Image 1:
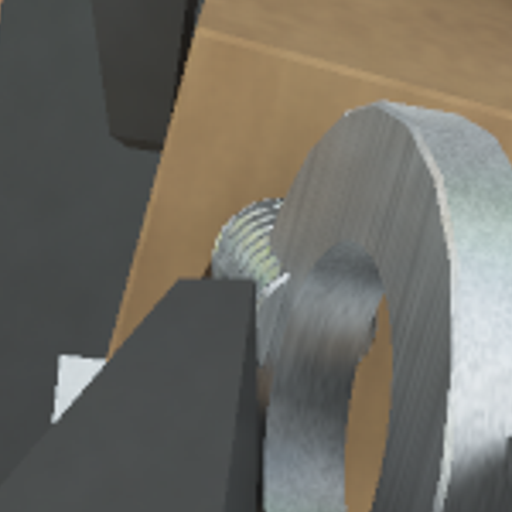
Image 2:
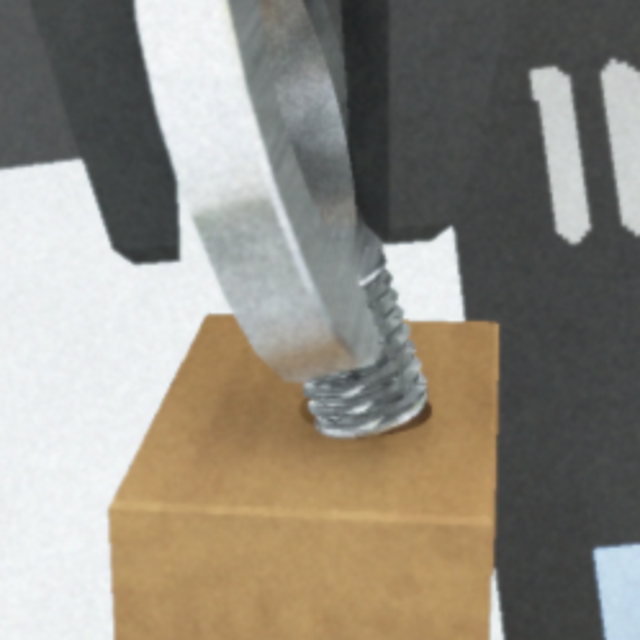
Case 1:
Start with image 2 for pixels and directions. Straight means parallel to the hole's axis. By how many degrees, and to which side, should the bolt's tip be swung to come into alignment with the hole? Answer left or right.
17 degrees, left

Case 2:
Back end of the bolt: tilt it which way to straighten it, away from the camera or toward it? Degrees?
Away from the camera, 3°

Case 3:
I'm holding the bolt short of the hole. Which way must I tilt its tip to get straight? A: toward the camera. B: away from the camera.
A

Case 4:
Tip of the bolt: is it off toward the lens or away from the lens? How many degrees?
Away from the lens, 3°

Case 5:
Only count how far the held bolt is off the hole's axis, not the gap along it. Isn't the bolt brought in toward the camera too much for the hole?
Yes

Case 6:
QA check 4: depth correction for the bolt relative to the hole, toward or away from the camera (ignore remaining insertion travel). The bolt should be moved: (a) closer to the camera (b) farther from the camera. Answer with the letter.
b
